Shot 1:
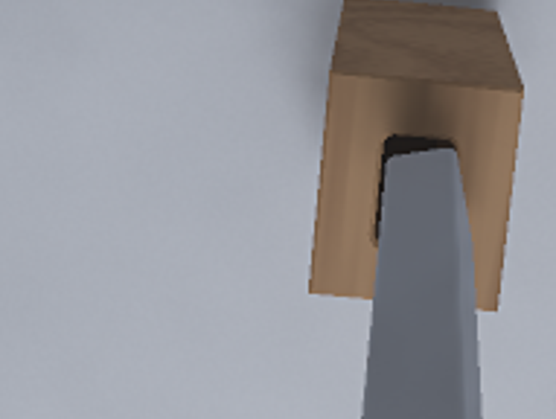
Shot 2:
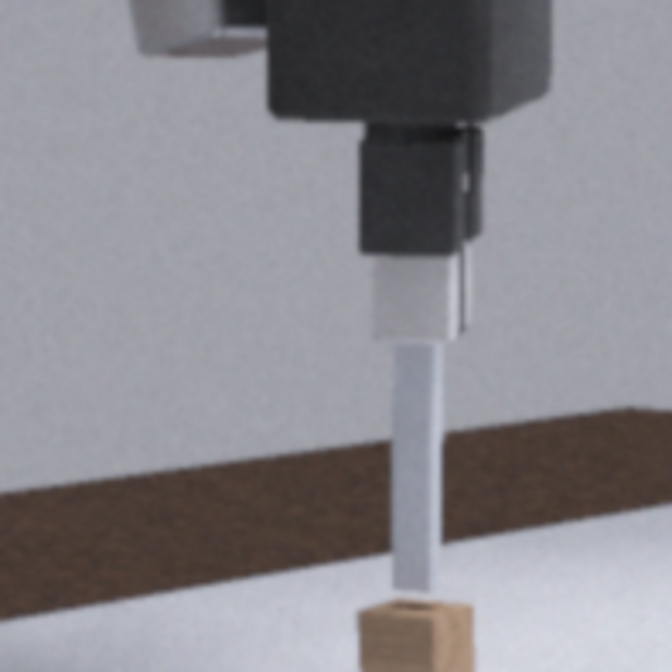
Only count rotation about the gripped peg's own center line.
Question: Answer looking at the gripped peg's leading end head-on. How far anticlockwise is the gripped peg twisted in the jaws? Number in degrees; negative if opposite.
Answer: 10
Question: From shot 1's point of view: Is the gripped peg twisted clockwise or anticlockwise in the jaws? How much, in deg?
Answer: 10° clockwise
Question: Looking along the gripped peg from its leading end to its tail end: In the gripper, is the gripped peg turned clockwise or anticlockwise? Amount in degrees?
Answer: 10° anticlockwise
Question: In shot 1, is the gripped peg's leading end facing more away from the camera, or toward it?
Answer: away
